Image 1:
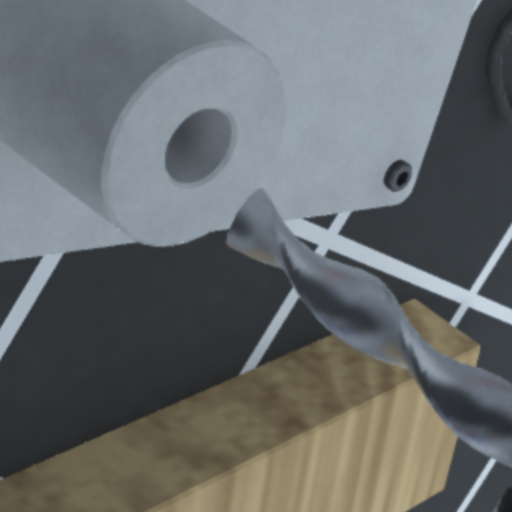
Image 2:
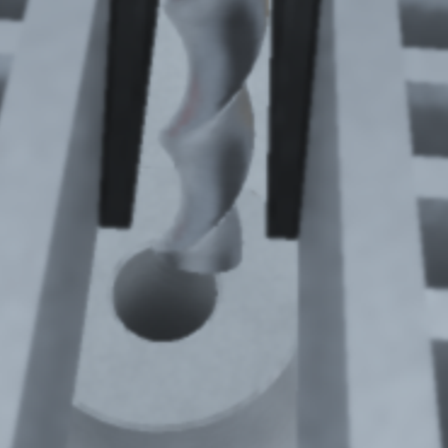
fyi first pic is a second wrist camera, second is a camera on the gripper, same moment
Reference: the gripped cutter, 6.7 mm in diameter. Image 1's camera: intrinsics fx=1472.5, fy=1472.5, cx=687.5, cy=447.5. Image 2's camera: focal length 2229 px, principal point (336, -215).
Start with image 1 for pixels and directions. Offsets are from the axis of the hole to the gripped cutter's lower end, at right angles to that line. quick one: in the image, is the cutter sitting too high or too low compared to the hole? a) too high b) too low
b
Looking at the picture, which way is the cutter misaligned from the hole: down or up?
Down
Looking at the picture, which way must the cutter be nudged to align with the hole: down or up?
Up
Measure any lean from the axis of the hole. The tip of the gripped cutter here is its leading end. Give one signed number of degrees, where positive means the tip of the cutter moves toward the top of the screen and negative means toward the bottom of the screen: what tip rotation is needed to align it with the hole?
-2.8
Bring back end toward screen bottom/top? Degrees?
Toward screen top, 2.8°
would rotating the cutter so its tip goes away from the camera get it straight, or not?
yes
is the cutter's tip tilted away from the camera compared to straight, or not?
no
